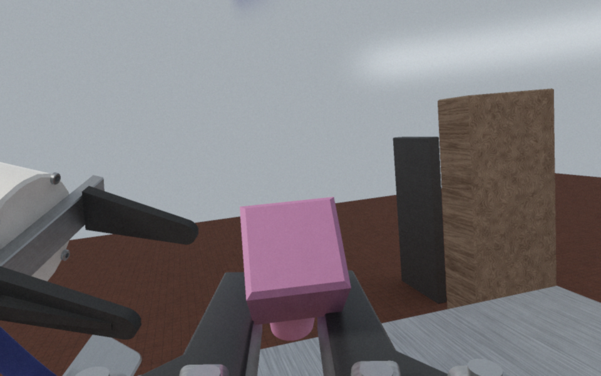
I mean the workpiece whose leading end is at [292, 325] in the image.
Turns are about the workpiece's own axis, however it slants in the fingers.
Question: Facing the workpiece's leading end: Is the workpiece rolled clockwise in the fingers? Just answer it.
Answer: Yes

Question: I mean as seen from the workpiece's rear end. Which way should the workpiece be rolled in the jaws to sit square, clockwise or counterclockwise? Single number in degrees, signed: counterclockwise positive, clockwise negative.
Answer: -6.0
